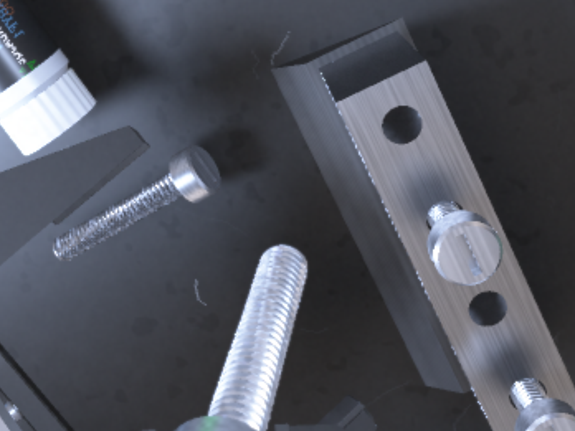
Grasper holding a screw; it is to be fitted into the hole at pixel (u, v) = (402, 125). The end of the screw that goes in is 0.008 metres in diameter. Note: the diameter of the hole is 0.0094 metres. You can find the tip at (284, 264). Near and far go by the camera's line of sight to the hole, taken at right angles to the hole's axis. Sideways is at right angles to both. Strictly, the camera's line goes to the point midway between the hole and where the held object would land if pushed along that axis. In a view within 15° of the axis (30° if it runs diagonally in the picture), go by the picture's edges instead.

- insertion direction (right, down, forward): [-0.01, -0.24, 0.97]
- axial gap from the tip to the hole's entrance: 75.2 mm
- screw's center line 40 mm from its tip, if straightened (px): (310, 389)
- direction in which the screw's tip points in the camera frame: [0.22, -0.36, 0.91]
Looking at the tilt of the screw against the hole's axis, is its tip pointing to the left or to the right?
right
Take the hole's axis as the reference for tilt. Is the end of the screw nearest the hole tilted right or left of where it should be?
right
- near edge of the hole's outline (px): (394, 107)
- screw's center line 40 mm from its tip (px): (237, 420)
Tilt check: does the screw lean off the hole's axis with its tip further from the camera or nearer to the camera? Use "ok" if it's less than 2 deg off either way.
ok
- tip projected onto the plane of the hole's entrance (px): (256, 134)
